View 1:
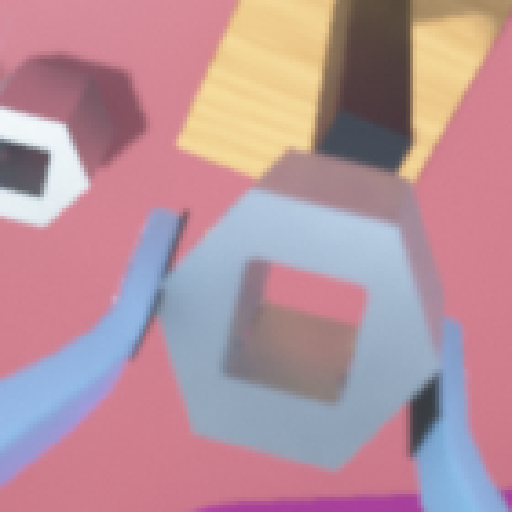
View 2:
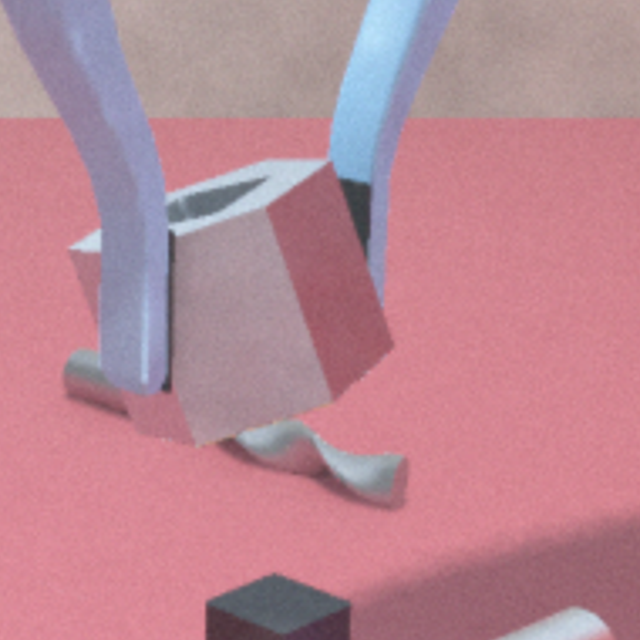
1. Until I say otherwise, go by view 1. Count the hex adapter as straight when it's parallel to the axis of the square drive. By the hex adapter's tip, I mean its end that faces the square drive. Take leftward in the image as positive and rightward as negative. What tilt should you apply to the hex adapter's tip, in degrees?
6°

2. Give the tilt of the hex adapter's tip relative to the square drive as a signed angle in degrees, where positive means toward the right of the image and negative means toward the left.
+6°

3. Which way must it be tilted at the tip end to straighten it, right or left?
left

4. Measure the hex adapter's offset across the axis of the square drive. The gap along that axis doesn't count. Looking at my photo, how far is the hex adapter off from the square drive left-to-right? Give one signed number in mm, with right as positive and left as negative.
-3.4 mm

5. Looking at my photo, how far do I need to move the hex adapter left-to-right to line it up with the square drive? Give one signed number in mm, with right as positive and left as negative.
+3.4 mm

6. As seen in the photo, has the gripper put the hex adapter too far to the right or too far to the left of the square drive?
It has put it too far to the left.

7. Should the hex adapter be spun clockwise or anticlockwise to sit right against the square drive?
clockwise

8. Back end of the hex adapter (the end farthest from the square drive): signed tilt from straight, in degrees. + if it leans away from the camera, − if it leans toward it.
-20°

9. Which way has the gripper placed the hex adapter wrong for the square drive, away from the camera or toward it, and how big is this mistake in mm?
Toward the camera, 1.1 mm.

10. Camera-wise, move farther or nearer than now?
Farther

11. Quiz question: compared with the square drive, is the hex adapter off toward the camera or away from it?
Toward it
